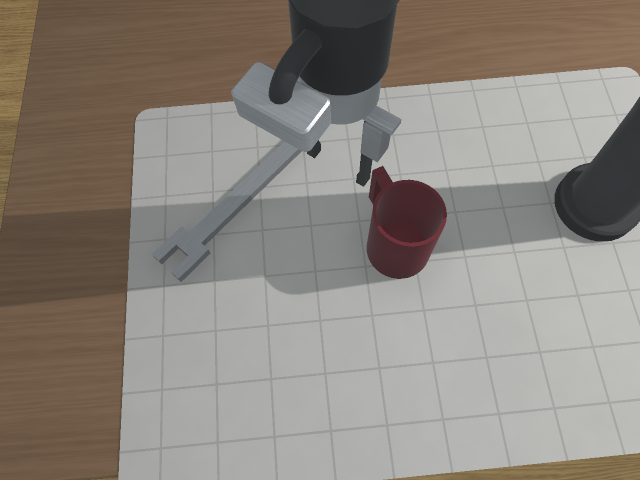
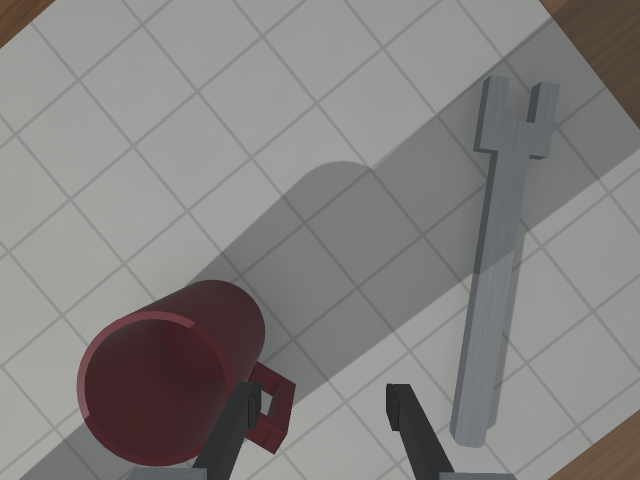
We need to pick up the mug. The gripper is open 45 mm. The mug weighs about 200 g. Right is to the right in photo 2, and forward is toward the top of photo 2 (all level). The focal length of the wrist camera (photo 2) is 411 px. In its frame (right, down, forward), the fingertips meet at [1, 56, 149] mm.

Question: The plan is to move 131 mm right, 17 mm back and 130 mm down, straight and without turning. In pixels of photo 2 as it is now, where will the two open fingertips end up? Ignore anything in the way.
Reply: [484, 338] and [551, 339]

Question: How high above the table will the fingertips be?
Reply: -8 mm

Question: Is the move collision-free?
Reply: No.

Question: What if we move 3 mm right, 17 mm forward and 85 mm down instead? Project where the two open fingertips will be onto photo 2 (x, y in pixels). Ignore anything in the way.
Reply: [289, 301] and [368, 301]

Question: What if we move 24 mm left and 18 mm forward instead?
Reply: [195, 347] and [319, 348]

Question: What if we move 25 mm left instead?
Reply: [193, 394] and [317, 396]

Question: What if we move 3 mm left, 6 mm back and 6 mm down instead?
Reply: [257, 404] and [376, 406]

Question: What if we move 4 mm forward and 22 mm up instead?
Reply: [250, 412] and [396, 414]

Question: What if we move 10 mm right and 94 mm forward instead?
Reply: [289, 132] and [417, 133]

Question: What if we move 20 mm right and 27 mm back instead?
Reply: [317, 467] and [441, 469]

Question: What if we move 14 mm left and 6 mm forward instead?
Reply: [221, 378] and [346, 380]
